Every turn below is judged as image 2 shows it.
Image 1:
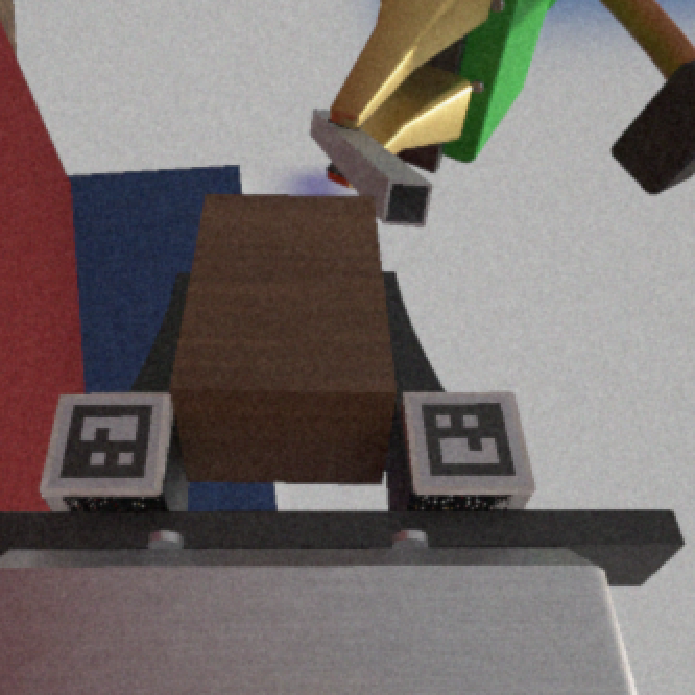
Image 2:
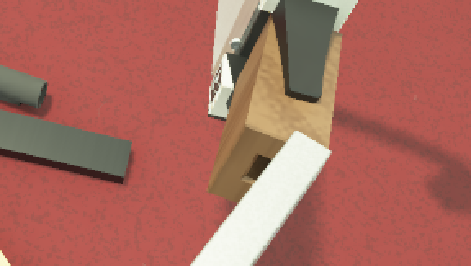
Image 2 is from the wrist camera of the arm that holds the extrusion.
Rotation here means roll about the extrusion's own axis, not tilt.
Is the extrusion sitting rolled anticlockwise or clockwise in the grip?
Anticlockwise
